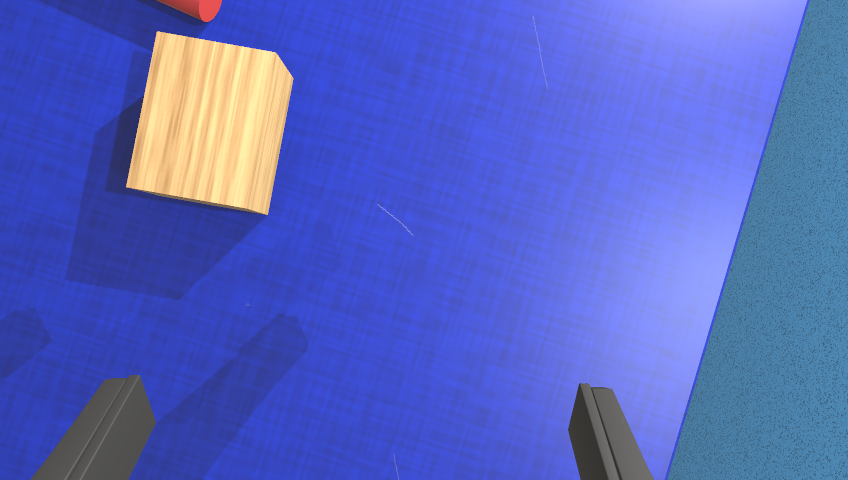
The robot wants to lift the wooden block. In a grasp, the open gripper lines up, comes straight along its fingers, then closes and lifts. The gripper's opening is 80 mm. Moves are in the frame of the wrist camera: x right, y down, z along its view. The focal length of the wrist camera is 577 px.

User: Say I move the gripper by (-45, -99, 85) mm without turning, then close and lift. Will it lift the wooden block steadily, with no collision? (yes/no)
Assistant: no

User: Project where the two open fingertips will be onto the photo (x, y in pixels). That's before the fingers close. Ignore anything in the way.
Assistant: (136, 32) and (374, 38)

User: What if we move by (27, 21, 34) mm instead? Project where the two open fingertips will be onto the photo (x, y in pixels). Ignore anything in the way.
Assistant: (322, 447) and (645, 453)

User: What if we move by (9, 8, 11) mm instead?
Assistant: (219, 422) and (602, 429)

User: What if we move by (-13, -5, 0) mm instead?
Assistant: (83, 371) and (506, 379)
